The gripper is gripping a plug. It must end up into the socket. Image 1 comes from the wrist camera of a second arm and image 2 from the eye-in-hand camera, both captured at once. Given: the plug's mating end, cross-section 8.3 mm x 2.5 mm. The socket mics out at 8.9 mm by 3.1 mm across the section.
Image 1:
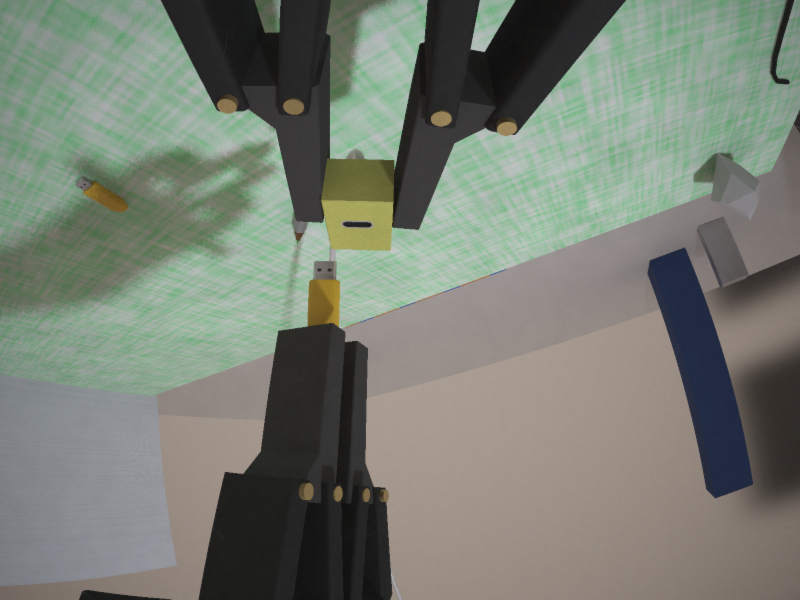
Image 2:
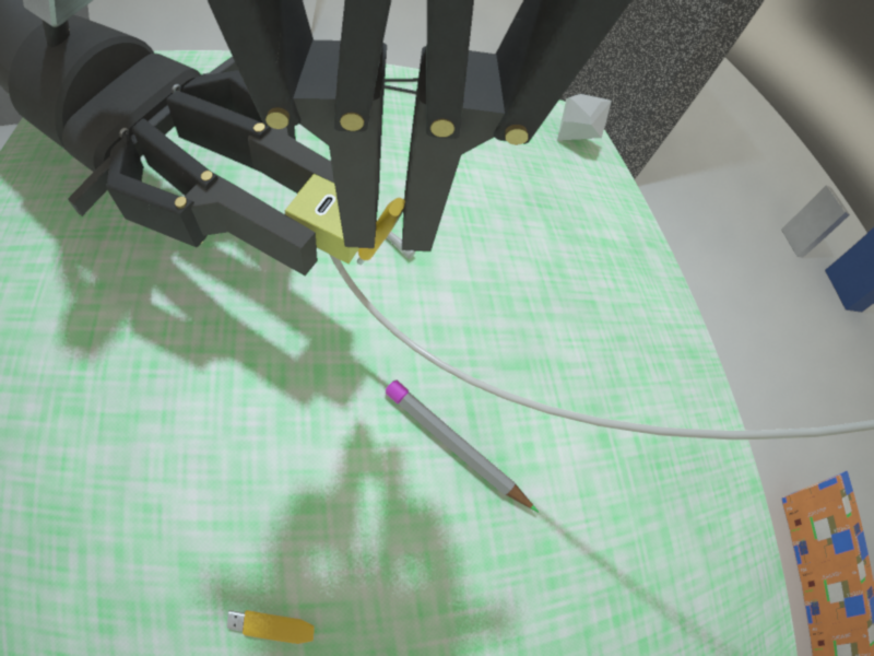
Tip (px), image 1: [325, 261]
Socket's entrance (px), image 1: [357, 224]
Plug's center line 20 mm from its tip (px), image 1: [323, 317]
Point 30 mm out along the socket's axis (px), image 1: [351, 317]
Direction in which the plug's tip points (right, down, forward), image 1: [0.01, -0.99, 0.15]
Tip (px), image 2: [363, 255]
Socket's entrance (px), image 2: [325, 204]
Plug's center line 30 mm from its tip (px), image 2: [390, 216]
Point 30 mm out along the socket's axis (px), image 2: [324, 150]
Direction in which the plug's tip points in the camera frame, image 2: [-0.40, 0.26, 0.88]
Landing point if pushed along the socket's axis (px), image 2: [363, 257]
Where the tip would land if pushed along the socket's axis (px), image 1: [325, 258]
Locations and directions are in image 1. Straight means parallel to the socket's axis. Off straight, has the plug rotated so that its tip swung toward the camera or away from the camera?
Toward the camera
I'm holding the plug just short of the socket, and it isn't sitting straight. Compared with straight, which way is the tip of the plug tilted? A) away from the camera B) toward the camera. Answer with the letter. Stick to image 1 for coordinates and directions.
B
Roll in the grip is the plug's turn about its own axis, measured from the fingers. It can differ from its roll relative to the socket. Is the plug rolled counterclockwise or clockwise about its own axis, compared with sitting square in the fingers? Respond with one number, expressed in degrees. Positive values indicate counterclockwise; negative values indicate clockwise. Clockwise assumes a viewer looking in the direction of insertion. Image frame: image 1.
-24
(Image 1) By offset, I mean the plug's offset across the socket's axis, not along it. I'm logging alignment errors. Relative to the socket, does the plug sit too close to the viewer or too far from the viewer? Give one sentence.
It sits too far from the viewer.
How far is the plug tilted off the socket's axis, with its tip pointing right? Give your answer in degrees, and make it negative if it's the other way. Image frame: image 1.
-3
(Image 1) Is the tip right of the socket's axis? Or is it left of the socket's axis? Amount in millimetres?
Left, 9.4 mm
